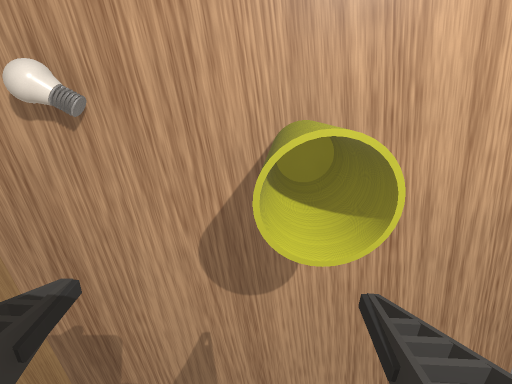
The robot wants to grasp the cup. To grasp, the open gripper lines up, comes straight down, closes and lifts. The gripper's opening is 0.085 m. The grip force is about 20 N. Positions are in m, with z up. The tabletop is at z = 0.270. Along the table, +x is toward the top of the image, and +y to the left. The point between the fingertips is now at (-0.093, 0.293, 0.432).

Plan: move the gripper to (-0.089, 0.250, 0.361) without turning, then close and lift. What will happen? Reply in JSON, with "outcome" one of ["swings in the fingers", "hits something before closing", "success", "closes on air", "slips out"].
{"outcome": "success"}
